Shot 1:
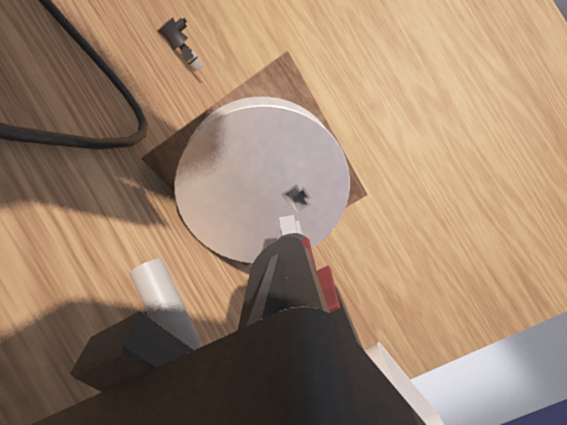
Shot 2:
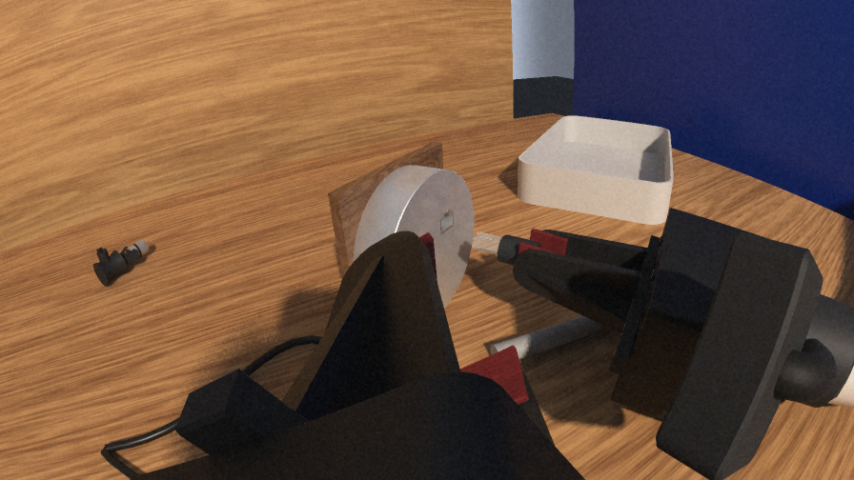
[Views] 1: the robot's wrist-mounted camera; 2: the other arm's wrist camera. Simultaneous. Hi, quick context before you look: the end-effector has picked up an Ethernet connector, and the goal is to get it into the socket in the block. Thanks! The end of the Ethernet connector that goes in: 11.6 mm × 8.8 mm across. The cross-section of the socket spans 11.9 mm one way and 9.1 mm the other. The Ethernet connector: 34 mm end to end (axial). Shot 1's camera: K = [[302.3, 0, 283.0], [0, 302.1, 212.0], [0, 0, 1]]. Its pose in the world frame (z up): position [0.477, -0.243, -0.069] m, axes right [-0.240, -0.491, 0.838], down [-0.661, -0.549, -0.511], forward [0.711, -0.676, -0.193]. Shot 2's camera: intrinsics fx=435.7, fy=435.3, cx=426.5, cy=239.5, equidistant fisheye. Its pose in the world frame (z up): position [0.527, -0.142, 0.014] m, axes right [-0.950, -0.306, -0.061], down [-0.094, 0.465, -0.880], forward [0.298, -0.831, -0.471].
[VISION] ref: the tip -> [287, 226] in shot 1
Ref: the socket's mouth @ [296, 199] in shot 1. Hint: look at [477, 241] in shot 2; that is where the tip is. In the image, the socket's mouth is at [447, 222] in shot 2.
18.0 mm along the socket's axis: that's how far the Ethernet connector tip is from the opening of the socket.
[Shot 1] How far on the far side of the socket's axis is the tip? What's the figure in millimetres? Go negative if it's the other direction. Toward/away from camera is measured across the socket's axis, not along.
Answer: 2.7
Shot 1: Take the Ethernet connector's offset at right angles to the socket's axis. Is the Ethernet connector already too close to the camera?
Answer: No
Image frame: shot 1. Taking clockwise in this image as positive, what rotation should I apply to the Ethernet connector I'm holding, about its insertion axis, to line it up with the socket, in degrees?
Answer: -27°
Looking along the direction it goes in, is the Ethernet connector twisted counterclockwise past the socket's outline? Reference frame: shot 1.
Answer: No.
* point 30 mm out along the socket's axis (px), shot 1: [306, 232]
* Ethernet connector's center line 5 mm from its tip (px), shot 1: [288, 232]
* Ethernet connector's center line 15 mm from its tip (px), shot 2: [502, 248]
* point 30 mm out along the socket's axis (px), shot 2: [497, 233]
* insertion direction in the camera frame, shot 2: [-0.84, -0.21, 0.50]
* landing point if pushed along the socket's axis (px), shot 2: [447, 234]
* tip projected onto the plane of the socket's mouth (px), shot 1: [283, 207]
